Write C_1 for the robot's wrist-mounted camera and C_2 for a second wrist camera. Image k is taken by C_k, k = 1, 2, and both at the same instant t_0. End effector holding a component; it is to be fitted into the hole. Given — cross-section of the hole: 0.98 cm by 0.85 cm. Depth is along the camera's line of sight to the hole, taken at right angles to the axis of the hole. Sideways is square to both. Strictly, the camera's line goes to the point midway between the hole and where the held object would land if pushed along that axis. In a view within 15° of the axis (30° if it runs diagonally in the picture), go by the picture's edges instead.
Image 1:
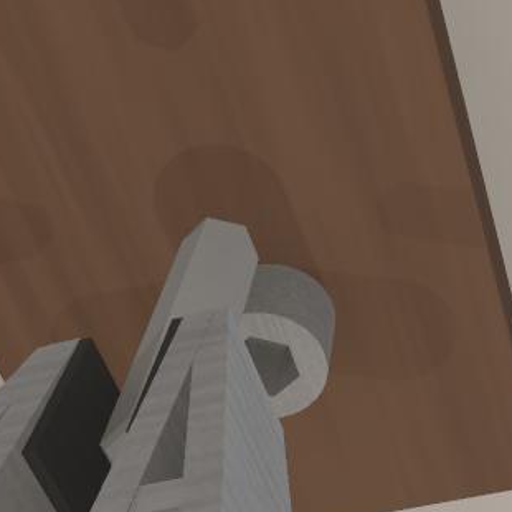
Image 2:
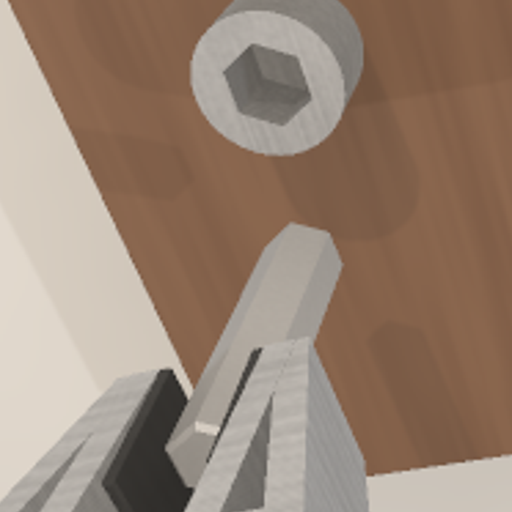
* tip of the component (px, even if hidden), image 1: (221, 247)
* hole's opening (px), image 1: (262, 367)
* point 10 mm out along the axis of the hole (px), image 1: (250, 416)
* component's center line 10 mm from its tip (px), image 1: (205, 293)
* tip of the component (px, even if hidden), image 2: (305, 253)
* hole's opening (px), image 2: (268, 85)
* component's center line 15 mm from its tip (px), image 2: (274, 324)
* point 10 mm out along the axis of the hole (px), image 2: (243, 122)
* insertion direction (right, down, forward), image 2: [0.03, -0.52, 0.85]
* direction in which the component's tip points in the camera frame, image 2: [0.03, -0.52, 0.85]
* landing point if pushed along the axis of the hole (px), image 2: (310, 241)
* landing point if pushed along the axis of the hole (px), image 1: (225, 235)
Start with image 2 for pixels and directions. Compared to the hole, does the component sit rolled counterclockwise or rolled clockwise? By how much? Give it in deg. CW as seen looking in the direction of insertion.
counterclockwise, 2 degrees
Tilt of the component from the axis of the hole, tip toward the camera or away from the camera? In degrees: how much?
0 degrees
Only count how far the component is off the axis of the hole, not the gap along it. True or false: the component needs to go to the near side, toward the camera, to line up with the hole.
True
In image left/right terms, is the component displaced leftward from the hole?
No
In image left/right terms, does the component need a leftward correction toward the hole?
Yes
